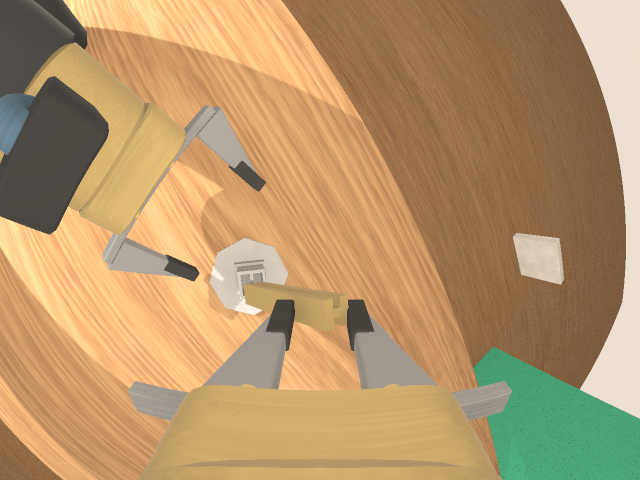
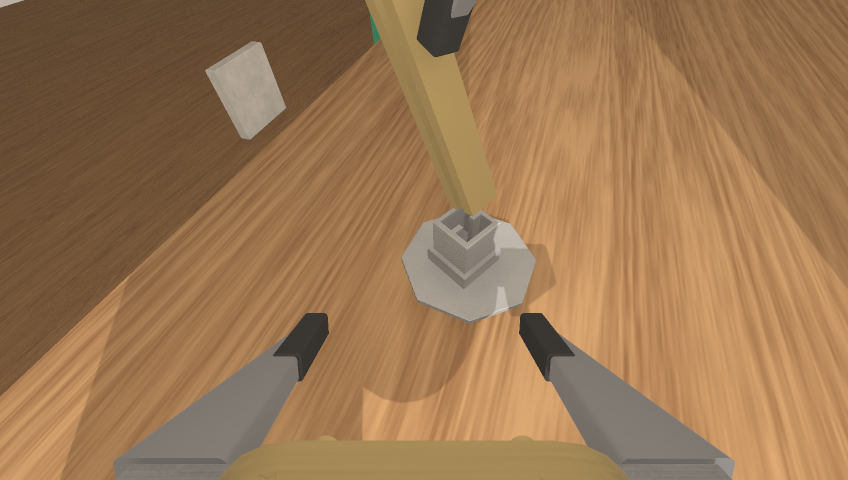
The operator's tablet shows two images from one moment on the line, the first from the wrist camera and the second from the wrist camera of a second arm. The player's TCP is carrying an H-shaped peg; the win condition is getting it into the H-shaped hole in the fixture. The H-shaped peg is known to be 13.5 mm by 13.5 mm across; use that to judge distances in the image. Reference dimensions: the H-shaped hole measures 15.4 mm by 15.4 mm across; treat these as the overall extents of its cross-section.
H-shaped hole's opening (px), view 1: (252, 284)
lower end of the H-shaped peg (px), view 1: (253, 292)
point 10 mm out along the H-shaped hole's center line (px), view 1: (253, 288)
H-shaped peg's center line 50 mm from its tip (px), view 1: (294, 302)
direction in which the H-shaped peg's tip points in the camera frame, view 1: [-0.63, 0.05, 0.78]
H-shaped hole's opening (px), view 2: (466, 221)
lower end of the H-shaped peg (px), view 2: (473, 201)
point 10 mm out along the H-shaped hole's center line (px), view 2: (467, 204)
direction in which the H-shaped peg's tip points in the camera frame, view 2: [0.37, 0.73, 0.58]
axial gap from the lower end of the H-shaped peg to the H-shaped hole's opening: 9.9 mm
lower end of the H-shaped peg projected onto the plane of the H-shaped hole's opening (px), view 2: (471, 218)
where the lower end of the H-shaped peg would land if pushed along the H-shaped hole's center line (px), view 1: (252, 288)
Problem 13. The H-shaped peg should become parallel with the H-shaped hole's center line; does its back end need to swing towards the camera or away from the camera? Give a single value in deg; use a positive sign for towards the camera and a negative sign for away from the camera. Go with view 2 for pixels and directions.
9
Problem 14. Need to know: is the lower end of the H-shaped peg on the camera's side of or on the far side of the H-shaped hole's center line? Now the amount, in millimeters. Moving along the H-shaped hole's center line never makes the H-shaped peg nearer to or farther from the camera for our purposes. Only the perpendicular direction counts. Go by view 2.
far side, 2.3 mm
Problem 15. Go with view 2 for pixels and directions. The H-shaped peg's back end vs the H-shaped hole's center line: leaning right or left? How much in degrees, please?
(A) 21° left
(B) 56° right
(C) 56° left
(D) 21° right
A
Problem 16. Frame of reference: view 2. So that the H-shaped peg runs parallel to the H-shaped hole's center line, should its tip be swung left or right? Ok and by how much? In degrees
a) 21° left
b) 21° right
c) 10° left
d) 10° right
a
